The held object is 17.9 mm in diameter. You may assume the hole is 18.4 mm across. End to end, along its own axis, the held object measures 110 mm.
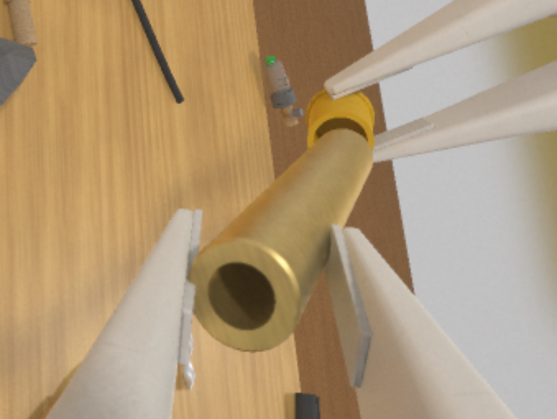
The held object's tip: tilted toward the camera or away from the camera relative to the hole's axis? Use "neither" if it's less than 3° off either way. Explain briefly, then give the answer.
Tip at [342, 157]
50 mm back along its center line: [313, 197]
If it were straight, that would be at [346, 243]
The difference has a component of 42.1 px toward the camera
At about 3.75 px/mm, that's 42.1 / 3.75 = 11.2 mm
Its rear end leans asin(11.2 / 50) = 13° that way, so its tip points away from the camera
So: Away

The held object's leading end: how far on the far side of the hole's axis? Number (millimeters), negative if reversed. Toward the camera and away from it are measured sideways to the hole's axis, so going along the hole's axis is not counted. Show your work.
Tip at [342, 157], hole at [340, 141]
Gap along the axis ≈ 26.0 mm
Pushed straight in, it lands at [341, 126]
Its miss has a component of 15.1 px toward the camera
Scale that way ≈ 2.67 px/mm
Offset = 15.1 / 2.67 = 5.7 mm
So: -5.7

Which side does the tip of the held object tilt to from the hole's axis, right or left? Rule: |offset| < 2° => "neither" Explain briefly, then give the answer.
Tip at [342, 157]
50 mm back along its center line: [313, 197]
If it were straight, that would be at [346, 243]
The difference has a component of 30.9 px left
At about 4.36 px/mm, that's 30.9 / 4.36 = 7.1 mm
Its rear end leans asin(7.1 / 50) = 8° that way, so its tip points right
So: Right
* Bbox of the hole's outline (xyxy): [313, 117, 367, 165]
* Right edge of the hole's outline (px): [368, 141]
